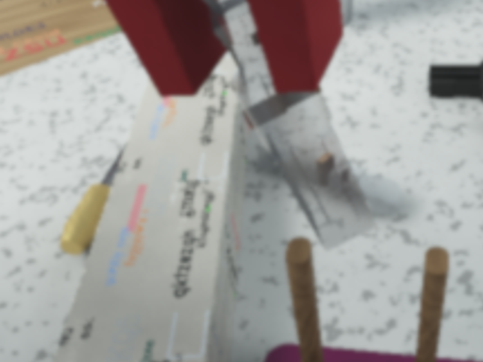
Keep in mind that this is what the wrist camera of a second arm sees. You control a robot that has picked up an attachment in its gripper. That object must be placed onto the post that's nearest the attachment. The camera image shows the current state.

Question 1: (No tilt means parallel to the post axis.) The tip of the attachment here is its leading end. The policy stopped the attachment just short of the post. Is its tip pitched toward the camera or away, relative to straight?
Its tip is pitched toward the camera.
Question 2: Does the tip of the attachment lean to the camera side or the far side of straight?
It leans to the camera side, by 4°.
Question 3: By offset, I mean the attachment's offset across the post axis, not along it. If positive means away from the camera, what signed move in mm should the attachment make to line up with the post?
+1.3 mm
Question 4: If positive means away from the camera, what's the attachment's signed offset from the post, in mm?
-1.3 mm
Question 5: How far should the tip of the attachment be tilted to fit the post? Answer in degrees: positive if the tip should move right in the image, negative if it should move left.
-19°
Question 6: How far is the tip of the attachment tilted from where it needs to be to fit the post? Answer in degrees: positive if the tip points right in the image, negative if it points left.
+19°
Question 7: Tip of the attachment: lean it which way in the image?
Left
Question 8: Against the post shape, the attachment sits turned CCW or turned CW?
CCW
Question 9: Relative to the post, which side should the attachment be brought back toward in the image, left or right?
Left
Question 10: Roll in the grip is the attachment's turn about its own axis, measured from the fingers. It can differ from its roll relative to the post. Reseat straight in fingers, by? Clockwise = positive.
+29°
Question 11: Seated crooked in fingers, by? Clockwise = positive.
-29°
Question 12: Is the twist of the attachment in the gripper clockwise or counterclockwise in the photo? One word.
counterclockwise
